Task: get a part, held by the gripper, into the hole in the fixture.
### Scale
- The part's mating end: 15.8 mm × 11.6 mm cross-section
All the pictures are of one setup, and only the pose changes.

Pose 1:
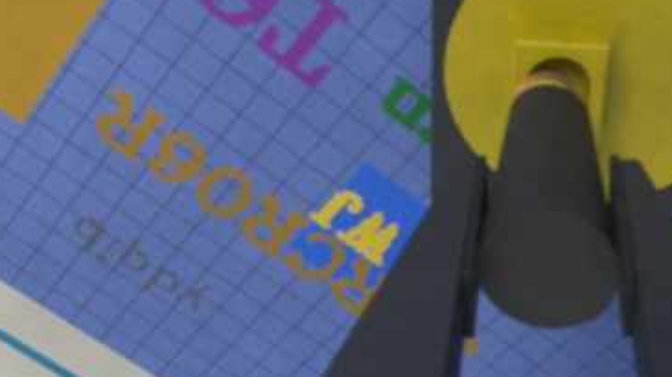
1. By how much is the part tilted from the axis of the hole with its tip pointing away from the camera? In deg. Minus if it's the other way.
-3

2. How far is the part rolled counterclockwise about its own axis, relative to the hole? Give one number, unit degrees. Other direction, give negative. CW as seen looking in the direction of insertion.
25

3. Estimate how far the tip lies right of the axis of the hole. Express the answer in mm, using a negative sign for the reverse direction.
-1.5

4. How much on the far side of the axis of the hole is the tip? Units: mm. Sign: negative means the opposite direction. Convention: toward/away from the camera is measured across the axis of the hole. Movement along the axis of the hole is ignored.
0.9

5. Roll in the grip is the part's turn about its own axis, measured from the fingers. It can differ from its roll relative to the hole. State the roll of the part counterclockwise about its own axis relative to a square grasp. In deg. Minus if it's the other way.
21

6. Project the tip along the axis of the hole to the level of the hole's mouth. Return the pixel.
(550, 101)

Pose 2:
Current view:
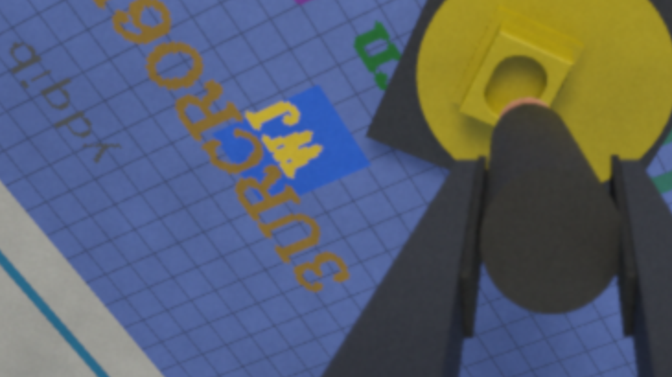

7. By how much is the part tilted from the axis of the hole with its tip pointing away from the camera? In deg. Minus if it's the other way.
11

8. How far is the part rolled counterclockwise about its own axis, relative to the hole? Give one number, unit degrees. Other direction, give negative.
37

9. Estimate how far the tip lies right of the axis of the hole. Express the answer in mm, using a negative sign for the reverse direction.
3.4

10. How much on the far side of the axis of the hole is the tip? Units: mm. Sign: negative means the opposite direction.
-3.2

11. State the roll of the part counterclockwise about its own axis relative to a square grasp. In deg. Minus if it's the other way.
11

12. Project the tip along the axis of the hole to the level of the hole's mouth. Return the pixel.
(531, 77)

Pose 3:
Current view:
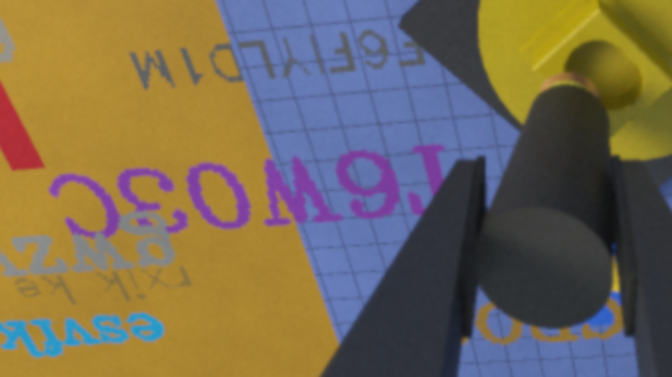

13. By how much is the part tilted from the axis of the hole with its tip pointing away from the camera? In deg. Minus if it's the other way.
-3

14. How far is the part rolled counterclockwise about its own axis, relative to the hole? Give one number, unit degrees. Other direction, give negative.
-30

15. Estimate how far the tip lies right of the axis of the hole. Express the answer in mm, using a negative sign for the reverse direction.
-6.8

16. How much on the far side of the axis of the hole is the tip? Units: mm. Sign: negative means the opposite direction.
3.1

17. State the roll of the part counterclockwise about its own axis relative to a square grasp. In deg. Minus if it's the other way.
15

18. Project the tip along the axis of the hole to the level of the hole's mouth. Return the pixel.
(571, 94)
